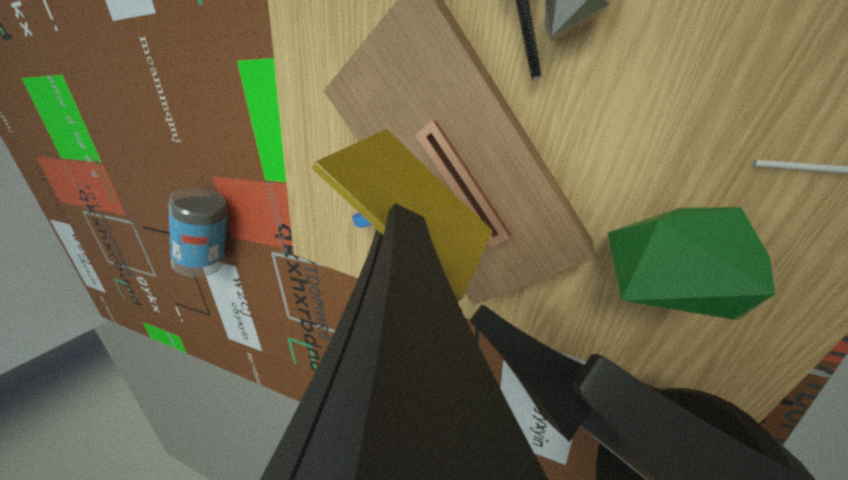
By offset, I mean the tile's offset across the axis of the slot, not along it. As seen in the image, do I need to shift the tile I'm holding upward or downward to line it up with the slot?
downward

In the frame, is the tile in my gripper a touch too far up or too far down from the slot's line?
up

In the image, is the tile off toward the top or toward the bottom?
Top

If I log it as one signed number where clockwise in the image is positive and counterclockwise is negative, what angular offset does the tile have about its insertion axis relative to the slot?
-11°

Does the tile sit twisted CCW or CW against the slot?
It sits twisted 11° CCW.

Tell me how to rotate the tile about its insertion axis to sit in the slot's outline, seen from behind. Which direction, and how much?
Clockwise, 11 degrees

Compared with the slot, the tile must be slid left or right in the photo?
Right

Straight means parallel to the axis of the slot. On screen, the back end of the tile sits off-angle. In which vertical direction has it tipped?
Down
